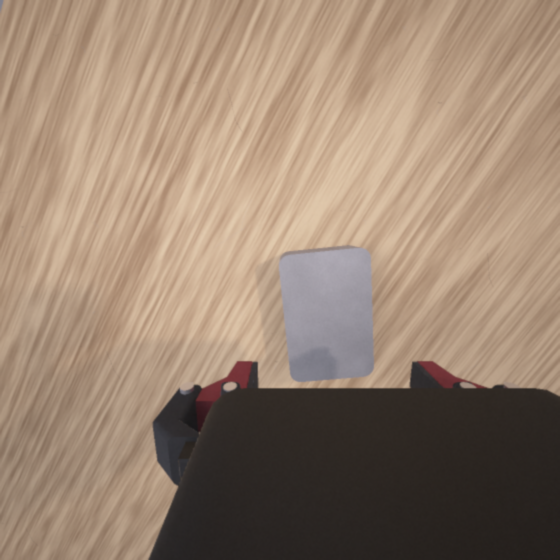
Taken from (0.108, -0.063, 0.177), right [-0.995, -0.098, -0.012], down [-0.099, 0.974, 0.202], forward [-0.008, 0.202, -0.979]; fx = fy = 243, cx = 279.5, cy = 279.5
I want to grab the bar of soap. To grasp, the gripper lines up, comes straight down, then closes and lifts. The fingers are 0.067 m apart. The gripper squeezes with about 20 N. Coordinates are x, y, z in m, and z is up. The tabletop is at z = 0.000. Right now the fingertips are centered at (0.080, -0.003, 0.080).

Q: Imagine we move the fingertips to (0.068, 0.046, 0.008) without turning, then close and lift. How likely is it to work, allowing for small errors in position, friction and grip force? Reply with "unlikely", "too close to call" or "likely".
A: unlikely

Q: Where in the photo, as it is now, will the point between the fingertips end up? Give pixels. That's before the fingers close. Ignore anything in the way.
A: (321, 378)

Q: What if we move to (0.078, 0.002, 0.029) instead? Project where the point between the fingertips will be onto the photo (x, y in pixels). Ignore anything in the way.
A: (319, 336)

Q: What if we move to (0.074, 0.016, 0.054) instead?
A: (328, 377)

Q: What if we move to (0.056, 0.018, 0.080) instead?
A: (377, 420)

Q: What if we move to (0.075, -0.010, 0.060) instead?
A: (336, 339)
